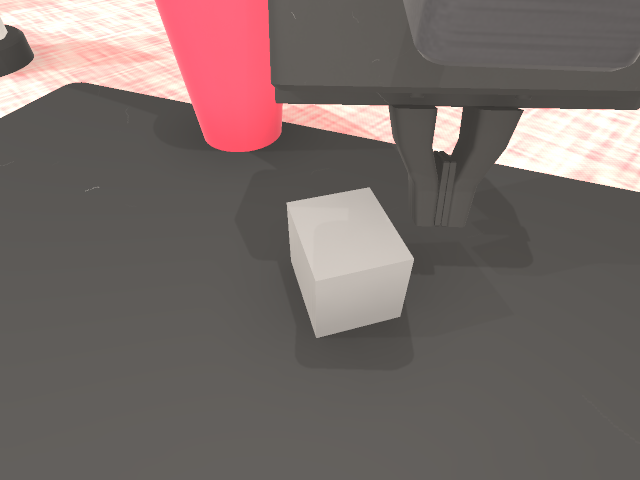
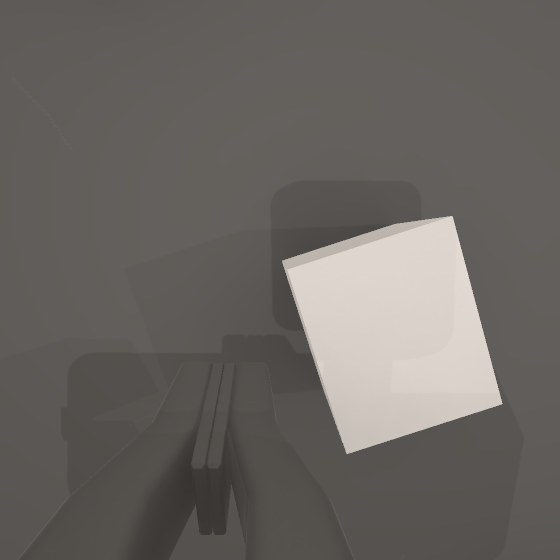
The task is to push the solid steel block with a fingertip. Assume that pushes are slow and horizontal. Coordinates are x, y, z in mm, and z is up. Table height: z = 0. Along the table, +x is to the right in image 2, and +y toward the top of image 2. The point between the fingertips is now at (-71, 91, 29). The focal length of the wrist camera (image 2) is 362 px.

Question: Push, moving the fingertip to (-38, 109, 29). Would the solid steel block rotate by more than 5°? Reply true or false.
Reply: true
